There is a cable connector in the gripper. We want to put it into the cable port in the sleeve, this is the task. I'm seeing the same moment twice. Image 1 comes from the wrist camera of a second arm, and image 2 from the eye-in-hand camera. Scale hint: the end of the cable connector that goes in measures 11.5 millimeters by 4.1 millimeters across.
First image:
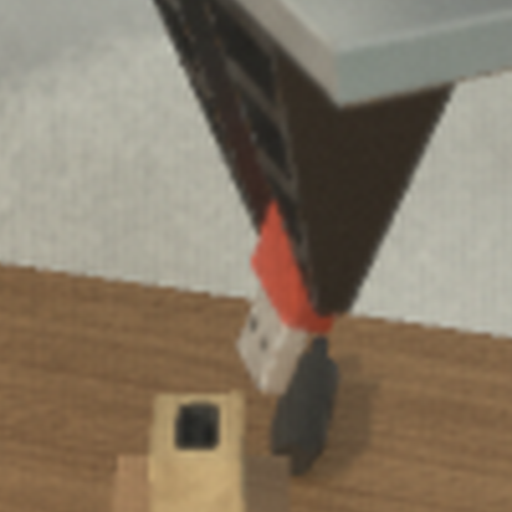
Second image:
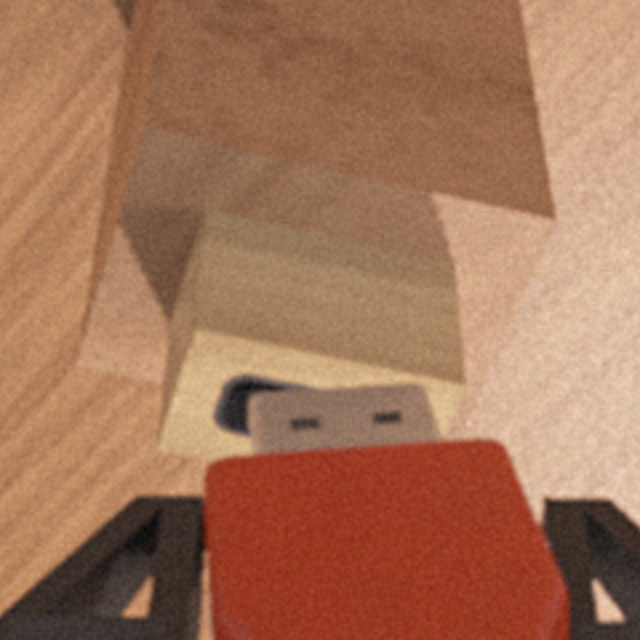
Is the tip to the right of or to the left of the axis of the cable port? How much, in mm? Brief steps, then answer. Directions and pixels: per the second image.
Tip at (338, 414), cable port at (309, 418)
Gap along the axis ≈ 8.0 mm
Pushed straight in, it lands at (337, 330)
Its miss has a component of 28.3 px to the right
Scale that way ≈ 14.46 px/mm
Offset = 28.3 / 14.46 = 2.0 mm
Final answer: right, 2.0 mm
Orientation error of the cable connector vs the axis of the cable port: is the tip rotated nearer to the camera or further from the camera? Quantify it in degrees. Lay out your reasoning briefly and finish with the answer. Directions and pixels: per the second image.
If it were straight, the cable connector would be seen about 45° from end-on
It's seen about 26° from end-on
Its tail end leans 45 - 26 = 19° nearer to the camera, so its tip points further from the camera
Final answer: further, 19°
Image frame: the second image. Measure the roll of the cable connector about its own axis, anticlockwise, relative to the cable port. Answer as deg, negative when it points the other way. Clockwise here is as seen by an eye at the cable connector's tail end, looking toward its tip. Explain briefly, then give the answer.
Across its tip, its midline runs from (249, 421) to (427, 408)
Matched to the cable port, that would run from (252, 397) to (424, 432)
So it's rolled about 17° anticlockwise
Final answer: +17
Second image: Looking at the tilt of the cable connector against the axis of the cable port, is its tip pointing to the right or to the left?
left
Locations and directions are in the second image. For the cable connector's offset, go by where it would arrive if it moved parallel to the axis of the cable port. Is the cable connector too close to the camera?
Yes.
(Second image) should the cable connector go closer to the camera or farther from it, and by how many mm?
farther from the camera, 8.2 mm
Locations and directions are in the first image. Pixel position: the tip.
(260, 370)
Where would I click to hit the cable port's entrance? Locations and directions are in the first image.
(197, 427)
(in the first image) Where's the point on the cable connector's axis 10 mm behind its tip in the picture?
(286, 304)
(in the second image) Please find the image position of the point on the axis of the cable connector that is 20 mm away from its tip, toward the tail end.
(375, 575)
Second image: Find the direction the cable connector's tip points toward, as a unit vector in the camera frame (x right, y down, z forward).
[-0.10, -0.22, 0.97]
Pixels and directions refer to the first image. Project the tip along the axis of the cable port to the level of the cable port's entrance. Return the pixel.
(261, 424)
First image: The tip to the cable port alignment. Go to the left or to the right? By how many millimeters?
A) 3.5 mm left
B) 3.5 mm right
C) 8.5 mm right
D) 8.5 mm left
D
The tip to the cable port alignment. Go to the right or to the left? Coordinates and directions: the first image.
left
